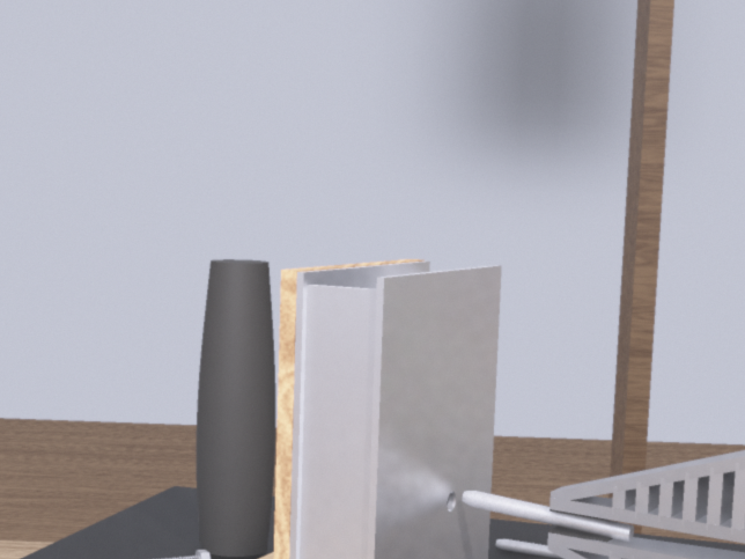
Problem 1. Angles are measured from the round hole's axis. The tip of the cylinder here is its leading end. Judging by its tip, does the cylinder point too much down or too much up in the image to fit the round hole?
up
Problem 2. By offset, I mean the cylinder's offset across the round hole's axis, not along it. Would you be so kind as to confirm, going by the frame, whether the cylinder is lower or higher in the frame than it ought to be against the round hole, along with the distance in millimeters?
Higher, 1.9 mm
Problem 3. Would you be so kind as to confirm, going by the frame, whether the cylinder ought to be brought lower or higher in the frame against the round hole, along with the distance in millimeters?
Lower, 1.9 mm
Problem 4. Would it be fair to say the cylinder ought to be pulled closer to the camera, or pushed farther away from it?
pulled
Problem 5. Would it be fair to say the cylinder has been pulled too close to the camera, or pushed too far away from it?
pushed
